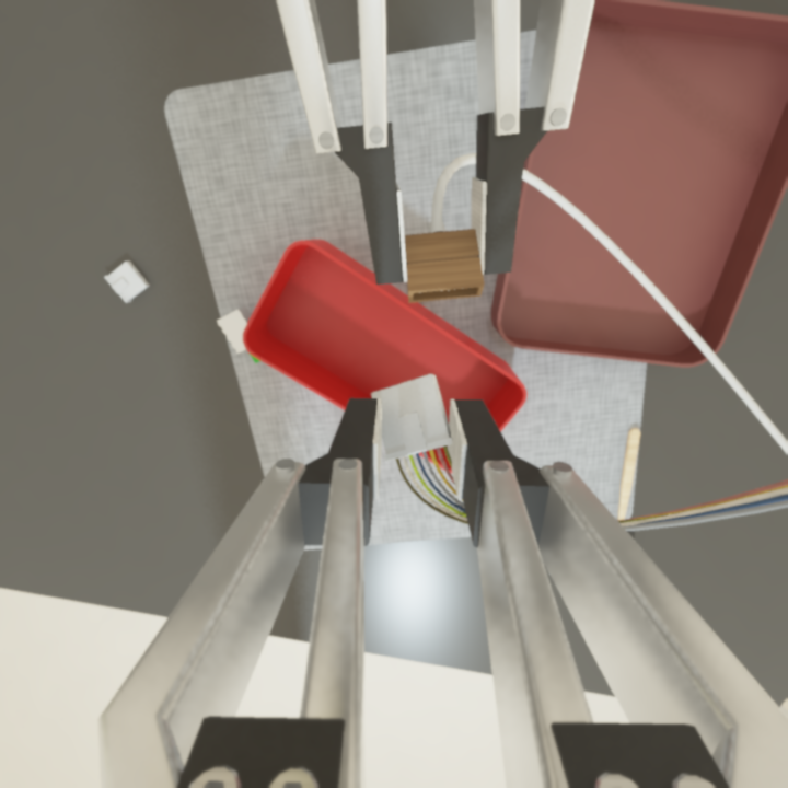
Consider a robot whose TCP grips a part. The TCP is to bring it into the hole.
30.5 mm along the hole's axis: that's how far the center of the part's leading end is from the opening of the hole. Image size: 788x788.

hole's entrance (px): (445,293)
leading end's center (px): (402,384)
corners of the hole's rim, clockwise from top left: (413,293), (479,287), (477,294), (413,300)
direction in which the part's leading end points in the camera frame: [-0.24, -0.96, 0.17]
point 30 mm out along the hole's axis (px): (455,373)
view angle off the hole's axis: 61°
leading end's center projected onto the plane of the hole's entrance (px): (395,306)
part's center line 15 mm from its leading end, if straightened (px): (406,426)
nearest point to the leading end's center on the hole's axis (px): (456,374)

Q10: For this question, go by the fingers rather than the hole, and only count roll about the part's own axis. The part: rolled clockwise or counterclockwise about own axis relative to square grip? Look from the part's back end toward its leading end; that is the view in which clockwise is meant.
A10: counterclockwise

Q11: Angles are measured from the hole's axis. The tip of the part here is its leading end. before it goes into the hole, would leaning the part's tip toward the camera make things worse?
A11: yes

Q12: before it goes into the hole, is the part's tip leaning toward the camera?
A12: yes

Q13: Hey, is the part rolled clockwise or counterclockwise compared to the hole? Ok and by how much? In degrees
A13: 19° counterclockwise

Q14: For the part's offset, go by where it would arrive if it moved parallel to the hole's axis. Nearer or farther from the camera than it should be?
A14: farther

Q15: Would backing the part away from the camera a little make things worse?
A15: Yes

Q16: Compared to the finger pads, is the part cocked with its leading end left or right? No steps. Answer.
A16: left

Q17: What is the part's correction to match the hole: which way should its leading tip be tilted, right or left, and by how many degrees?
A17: Right, 9 degrees
